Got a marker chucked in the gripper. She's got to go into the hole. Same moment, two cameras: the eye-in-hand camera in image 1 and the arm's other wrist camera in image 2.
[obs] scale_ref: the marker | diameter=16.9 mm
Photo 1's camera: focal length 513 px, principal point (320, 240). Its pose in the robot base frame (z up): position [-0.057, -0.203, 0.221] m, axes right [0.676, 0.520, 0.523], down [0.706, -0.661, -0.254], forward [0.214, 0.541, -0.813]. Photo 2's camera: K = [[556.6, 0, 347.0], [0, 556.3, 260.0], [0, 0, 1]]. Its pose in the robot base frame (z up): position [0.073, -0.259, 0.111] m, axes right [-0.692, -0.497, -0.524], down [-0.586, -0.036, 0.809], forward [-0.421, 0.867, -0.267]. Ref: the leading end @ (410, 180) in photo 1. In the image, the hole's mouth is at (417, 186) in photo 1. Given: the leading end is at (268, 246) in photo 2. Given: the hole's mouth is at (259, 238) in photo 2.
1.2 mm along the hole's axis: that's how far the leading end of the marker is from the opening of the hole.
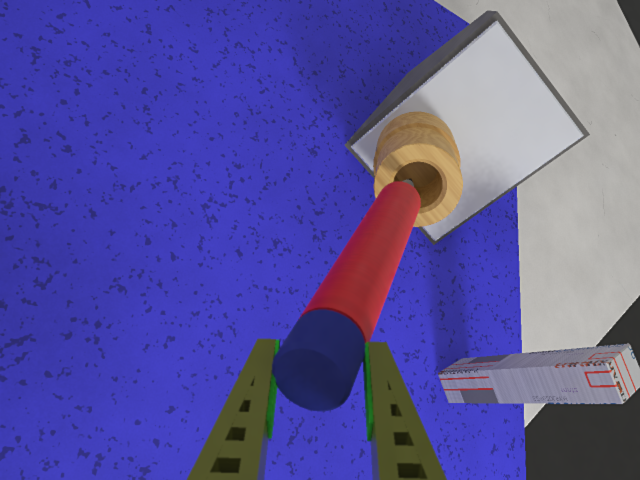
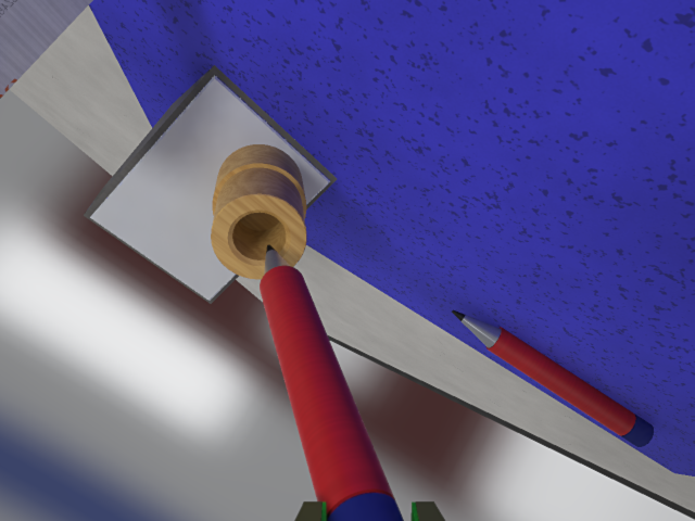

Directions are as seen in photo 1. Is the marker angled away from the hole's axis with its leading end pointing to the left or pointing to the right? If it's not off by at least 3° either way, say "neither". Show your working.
Leading end at (410, 180)
50 mm back along its center line: (391, 217)
If it were straight, that would be at (411, 223)
The difference has a component of 19.7 px to the left
At about 2.79 px/mm, that's 19.7 / 2.79 = 7.1 mm
Its rear end leans asin(7.1 / 50) = 8° that way, so its leading end points to the right
Answer: right

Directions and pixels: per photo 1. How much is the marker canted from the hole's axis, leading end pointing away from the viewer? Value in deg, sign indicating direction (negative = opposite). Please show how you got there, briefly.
Leading end at (410, 180)
50 mm back along its center line: (391, 217)
If it were straight, that would be at (411, 223)
The difference has a component of 5.7 px toward the viewer
At about 2.55 px/mm, that's 5.7 / 2.55 = 2.2 mm
Its rear end leans asin(2.2 / 50) = 3° that way, so its leading end points away from the viewer
Answer: 3

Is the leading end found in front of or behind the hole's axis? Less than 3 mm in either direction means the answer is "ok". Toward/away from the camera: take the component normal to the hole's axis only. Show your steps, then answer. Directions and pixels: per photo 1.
Photo 1: leading end at (410, 180), hole at (417, 186)
Photo 2: leading end at (268, 246), hole at (259, 238)
Let g be the gap along the axis, d the offset away from photo 1's camera, and s the offset to the right in photo 1
s ≈ -3.2 mm
In photo 1 it looks -3.2 mm out along the axis: 0.32 g + 0.95 d + 0.02 s = -3.2
In photo 2 it looks 3.1 mm out along the axis: 0.44 g - 0.88 d + 0.2 s = 3.1
Solving: g = 1.1 mm, d = -3.7 mm
Answer: in front

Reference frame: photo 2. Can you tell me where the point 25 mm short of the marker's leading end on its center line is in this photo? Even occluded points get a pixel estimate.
(279, 276)

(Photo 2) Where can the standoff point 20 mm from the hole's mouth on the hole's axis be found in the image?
(259, 261)

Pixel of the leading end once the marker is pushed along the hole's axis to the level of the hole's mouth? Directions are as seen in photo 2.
(268, 245)

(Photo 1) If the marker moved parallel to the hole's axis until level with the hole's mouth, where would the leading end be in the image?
(410, 179)
